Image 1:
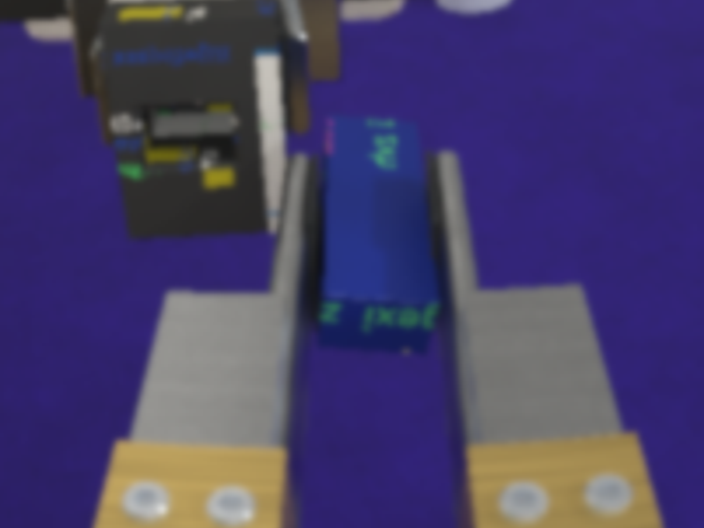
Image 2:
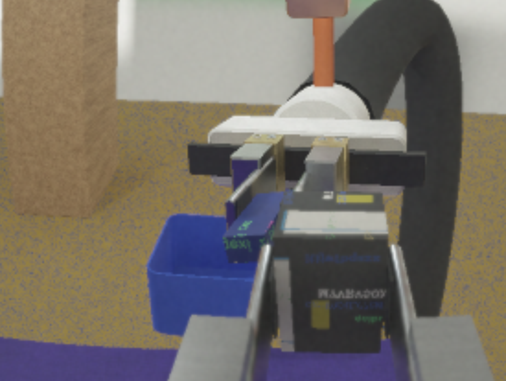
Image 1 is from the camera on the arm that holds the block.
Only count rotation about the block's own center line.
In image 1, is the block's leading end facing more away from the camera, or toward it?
away

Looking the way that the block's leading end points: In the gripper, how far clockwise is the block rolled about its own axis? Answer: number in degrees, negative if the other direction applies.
8

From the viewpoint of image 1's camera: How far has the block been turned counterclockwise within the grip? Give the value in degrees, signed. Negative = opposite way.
-8
